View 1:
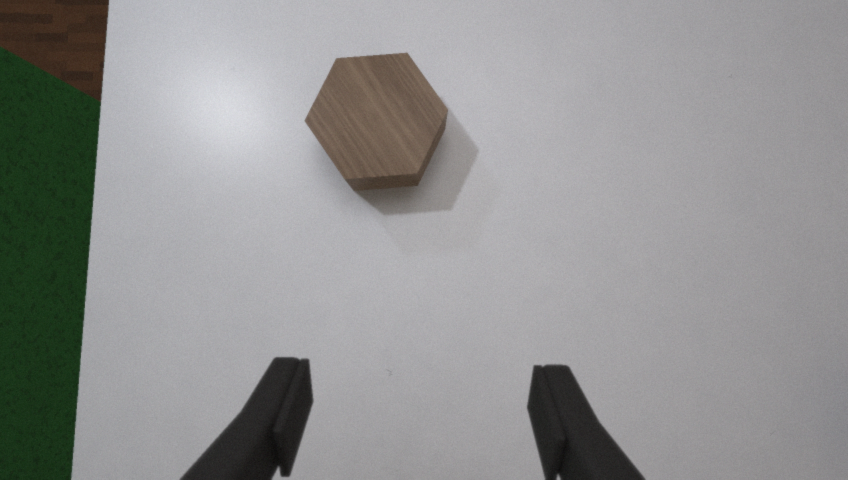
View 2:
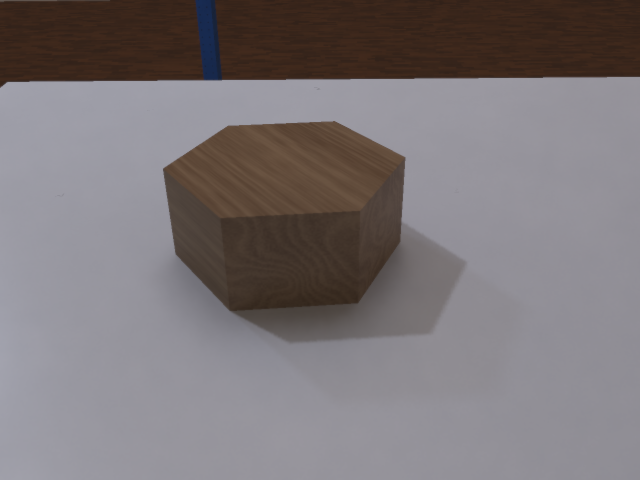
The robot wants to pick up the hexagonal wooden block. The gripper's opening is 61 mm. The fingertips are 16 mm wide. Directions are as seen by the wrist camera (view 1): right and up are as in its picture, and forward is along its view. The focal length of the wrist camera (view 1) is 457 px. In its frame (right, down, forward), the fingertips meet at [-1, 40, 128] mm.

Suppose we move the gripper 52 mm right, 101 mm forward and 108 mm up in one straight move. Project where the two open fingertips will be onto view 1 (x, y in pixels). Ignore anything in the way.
[464, 102] and [585, 105]

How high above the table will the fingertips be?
54 mm

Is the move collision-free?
Yes.
